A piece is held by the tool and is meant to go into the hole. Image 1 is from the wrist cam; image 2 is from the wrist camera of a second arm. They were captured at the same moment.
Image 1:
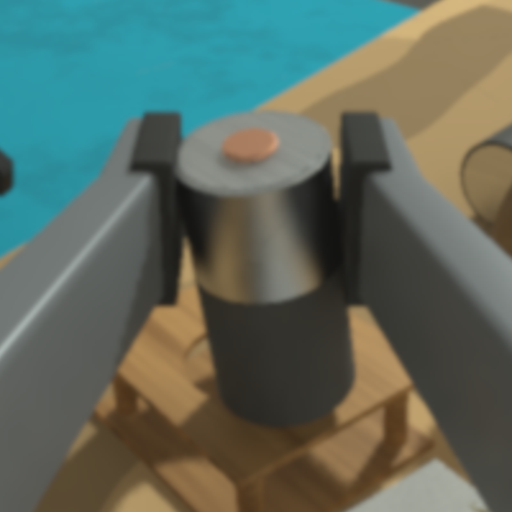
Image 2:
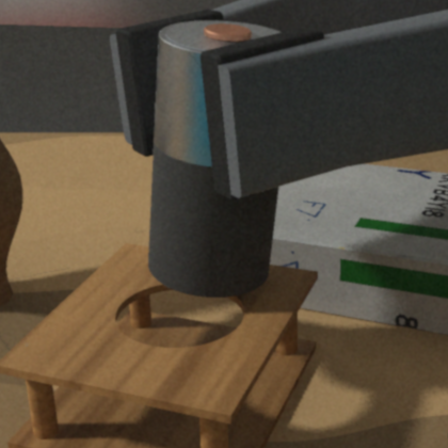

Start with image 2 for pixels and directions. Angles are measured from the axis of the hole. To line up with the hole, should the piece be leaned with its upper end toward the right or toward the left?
Its upper end should be leaned toward the left.

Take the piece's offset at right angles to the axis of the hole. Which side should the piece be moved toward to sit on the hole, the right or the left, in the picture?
left

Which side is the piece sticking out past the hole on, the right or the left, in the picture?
right

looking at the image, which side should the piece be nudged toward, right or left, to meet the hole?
left

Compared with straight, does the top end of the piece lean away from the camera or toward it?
toward

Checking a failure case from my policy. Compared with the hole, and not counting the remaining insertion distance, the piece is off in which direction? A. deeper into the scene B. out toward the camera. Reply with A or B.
A

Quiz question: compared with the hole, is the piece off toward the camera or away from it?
Away from it

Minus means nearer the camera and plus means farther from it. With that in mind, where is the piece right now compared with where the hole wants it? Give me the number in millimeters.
+12 mm
